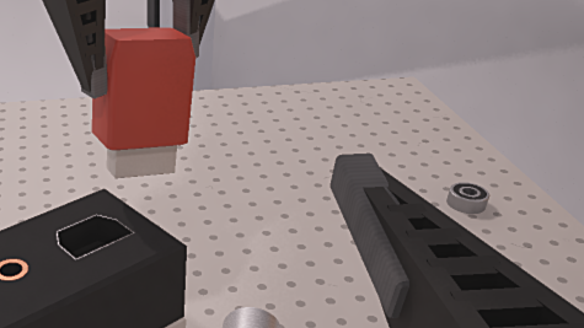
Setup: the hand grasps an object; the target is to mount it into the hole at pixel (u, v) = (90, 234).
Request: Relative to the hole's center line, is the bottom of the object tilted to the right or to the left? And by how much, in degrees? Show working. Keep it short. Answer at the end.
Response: Bottom at [137, 167]
30 mm back along its center line: [142, 80]
If it were straight, that would be at [136, 84]
The difference has a component of 6.7 px to the right
At about 3.17 px/mm, that's 6.7 / 3.17 = 2.1 mm
Its tail end leans asin(2.1 / 30) = 4° that way, so its bottom points to the left
Answer: Left, 4°
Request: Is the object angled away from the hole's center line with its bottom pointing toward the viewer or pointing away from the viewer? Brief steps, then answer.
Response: If it were straight, the object would be seen about 60° from end-on
It's seen about 68° from end-on
Its tail end leans 68 - 60 = 8° away from the viewer, so its bottom points toward the viewer
Answer: Toward
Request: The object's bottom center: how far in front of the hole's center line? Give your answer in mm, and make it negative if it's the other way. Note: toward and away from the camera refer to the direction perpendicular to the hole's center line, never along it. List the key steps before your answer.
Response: Bottom at [137, 167], hole at [90, 234]
Gap along the axis ≈ 9.5 mm
Pushed straight in, it lands at [137, 191]
Its miss has a component of 41.1 px away from the viewer
Scale that way ≈ 1.67 px/mm
Offset = 41.1 / 1.67 = 24.6 mm
Answer: -24.6
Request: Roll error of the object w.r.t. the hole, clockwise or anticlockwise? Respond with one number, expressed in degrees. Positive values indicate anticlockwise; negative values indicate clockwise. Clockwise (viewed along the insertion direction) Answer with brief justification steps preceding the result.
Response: Across its bottom, its midline runs from [107, 170] to [166, 165]
Matched to the hole, that would run from [112, 173] to [161, 161]
So it's rolled about 17° clockwise
Answer: -17
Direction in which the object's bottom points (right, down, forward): [-0.05, 0.89, 0.46]
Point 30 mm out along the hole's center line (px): [86, 150]
